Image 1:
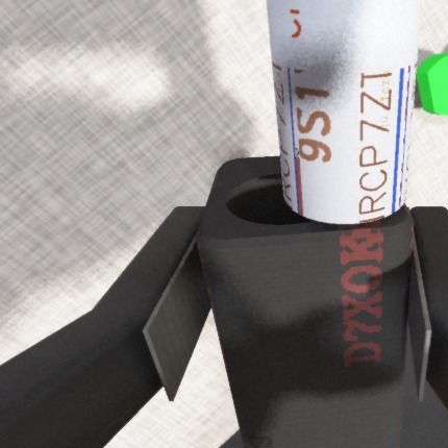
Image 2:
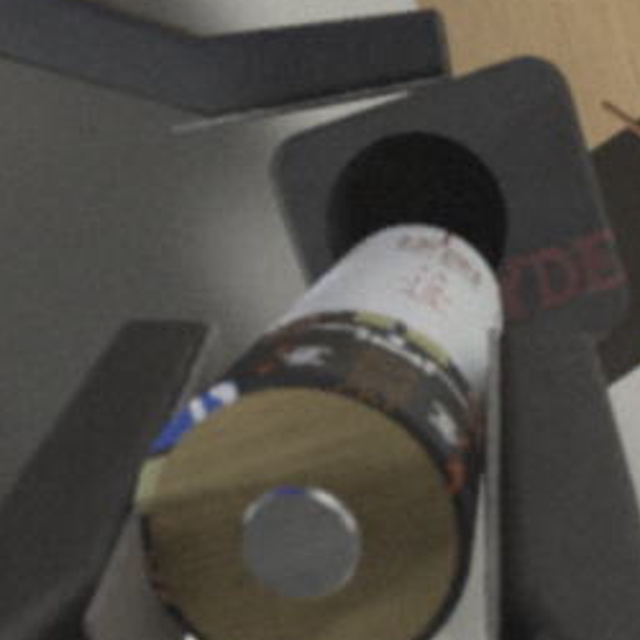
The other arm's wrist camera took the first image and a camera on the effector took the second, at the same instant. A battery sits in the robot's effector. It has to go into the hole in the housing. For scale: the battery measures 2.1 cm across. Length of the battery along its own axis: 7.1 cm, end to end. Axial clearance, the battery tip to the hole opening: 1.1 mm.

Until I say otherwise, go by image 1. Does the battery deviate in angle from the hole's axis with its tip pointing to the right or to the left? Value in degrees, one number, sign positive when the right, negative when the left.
-1

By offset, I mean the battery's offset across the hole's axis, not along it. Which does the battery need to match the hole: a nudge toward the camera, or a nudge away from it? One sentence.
It needs a nudge away from the camera.

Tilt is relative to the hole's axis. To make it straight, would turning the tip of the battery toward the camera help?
Yes

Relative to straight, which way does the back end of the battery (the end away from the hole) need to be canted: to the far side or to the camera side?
Far side
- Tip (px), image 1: (345, 194)
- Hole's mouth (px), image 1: (289, 195)
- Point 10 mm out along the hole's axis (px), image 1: (283, 140)
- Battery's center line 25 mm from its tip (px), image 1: (344, 36)
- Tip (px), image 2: (414, 313)
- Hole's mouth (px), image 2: (416, 226)
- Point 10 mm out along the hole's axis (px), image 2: (411, 234)
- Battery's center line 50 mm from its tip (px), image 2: (351, 438)
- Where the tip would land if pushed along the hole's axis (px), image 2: (415, 311)
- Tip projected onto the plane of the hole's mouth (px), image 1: (345, 200)
